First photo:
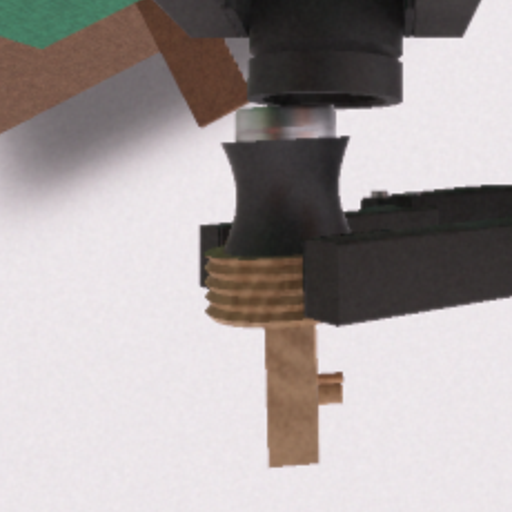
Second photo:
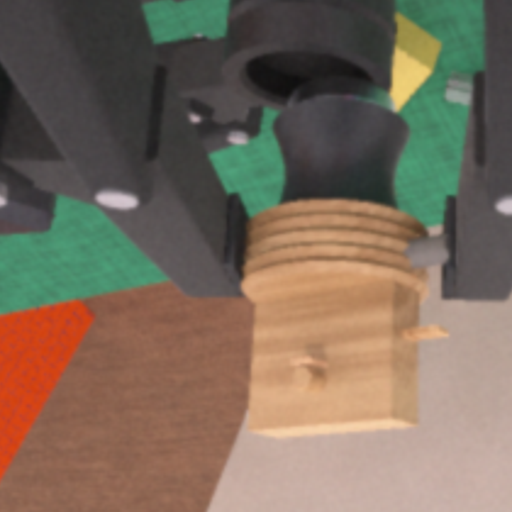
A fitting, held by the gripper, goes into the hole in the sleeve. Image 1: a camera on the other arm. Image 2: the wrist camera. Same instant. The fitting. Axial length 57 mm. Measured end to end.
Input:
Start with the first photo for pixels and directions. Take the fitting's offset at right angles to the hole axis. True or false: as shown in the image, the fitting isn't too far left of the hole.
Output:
False
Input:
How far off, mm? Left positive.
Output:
7.3 mm
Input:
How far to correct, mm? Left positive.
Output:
-7.3 mm
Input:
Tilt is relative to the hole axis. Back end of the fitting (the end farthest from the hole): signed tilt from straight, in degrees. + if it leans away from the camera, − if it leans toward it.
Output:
4°
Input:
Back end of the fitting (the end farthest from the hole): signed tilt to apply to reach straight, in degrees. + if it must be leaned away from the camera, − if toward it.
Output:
-4°
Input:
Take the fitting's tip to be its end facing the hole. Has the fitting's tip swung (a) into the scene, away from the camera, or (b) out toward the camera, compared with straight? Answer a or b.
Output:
b
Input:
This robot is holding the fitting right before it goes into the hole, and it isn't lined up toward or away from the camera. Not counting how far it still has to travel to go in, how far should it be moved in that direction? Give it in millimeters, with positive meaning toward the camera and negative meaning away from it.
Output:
+2.4 mm
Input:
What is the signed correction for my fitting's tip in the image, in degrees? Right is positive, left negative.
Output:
4°
